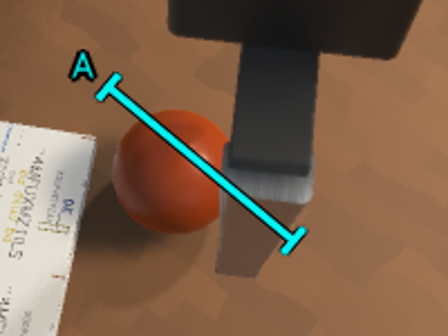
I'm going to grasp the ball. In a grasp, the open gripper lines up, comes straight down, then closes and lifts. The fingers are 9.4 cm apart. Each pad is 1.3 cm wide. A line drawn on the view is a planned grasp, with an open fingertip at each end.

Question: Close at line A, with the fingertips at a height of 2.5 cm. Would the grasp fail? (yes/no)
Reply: no
